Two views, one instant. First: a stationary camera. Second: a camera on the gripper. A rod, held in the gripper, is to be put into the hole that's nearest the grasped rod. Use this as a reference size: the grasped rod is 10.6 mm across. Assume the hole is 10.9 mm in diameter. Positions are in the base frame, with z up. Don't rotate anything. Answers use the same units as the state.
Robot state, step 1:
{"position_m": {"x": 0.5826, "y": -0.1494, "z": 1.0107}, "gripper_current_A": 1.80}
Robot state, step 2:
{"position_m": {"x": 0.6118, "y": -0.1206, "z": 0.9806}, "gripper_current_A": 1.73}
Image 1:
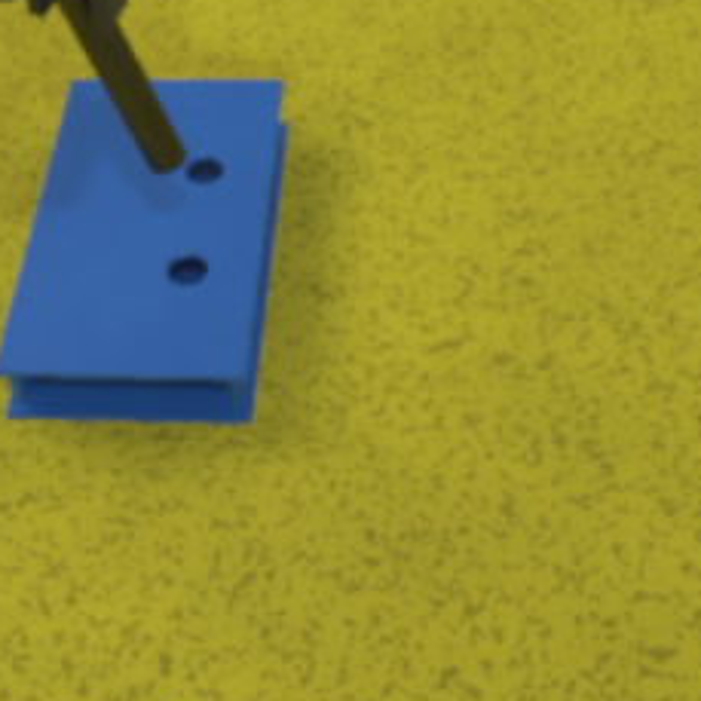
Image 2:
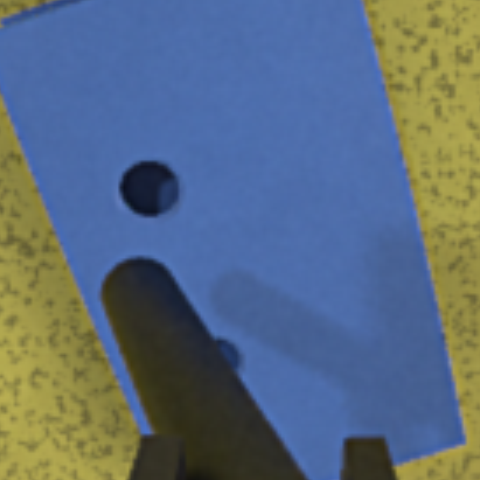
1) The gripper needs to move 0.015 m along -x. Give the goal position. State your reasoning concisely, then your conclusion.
Now at {"x": 0.6118, "y": -0.1206, "z": 0.9806}
Move by {"x": -0.0150, "y": 0.0000, "z": 0.0000}
x: 0.6118 - 0.0150 = 0.5968
y: -0.1206 + 0.0000 = -0.1206
z: 0.9806 + 0.0000 = 0.9806
Final answer: {"x": 0.5968, "y": -0.1206, "z": 0.9806}
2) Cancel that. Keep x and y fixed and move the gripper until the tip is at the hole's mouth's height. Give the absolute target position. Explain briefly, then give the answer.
Now at {"x": 0.6118, "y": -0.1206, "z": 0.9806}
Move by {"x": 0.0000, "y": 0.0000, "z": -0.0400}
x: 0.6118 + 0.0000 = 0.6118
y: -0.1206 + 0.0000 = -0.1206
z: 0.9806 - 0.0400 = 0.9406
Final answer: {"x": 0.6118, "y": -0.1206, "z": 0.9406}
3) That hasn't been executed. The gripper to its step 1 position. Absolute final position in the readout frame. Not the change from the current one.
{"x": 0.5826, "y": -0.1494, "z": 1.0107}
